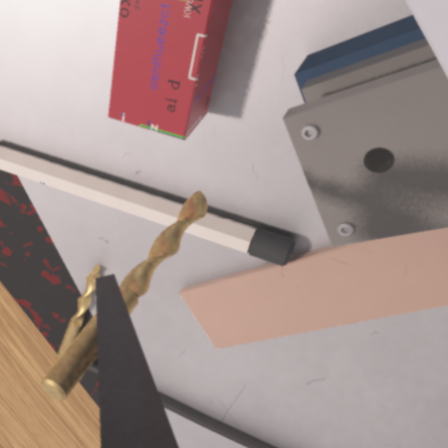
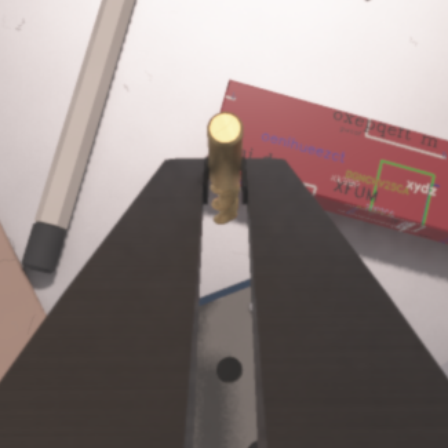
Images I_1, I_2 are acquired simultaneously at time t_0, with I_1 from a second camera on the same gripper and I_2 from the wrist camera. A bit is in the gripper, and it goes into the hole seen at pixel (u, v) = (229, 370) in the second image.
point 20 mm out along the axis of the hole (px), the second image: (234, 372)
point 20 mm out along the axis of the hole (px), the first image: (360, 202)
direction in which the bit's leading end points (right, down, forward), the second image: [-0.03, 0.28, 0.96]
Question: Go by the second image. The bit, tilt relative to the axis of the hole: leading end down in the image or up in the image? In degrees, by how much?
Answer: 5° down
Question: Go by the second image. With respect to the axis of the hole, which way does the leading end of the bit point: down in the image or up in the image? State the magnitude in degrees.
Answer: 5° down
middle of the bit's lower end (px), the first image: (201, 200)
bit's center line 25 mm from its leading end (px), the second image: (225, 193)
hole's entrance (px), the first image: (378, 160)
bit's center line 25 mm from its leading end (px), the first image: (157, 257)
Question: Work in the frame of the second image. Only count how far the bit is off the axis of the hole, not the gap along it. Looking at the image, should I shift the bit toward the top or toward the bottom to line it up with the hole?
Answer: Shift it toward the bottom of the image.
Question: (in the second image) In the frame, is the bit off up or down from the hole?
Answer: up
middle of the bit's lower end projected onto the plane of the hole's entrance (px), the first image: (230, 160)
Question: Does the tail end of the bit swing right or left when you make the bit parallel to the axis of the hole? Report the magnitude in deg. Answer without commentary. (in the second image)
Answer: 3° right
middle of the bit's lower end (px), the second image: (225, 217)
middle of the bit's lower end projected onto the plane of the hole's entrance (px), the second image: (220, 227)
